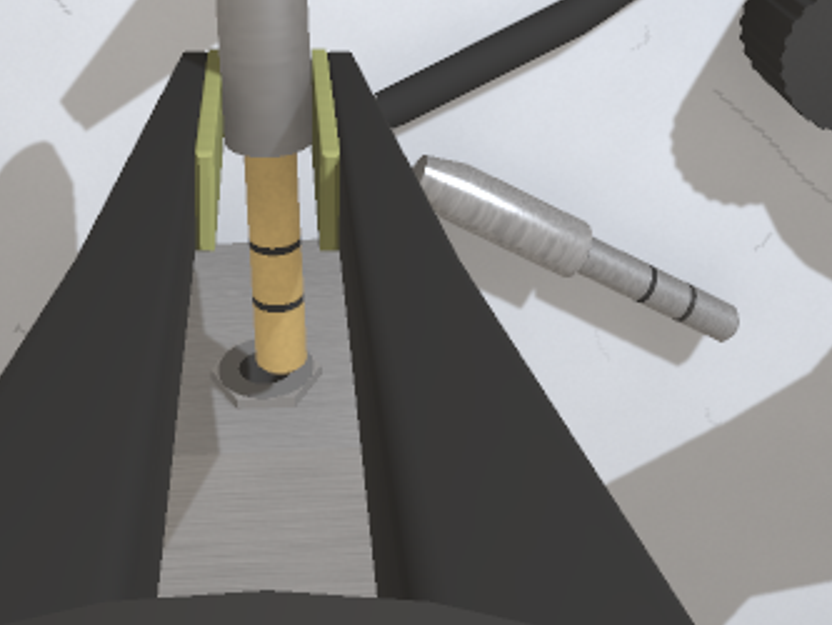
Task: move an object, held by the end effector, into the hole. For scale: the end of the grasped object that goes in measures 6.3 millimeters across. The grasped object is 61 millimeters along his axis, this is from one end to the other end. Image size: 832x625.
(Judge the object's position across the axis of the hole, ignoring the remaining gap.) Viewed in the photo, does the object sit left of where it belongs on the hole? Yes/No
No
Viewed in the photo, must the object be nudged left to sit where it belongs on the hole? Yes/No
Yes
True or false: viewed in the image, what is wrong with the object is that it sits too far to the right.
True
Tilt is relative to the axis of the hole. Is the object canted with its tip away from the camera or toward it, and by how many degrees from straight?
Tip toward the camera, 2°
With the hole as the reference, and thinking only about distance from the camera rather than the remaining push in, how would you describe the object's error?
Closer to the camera than the target
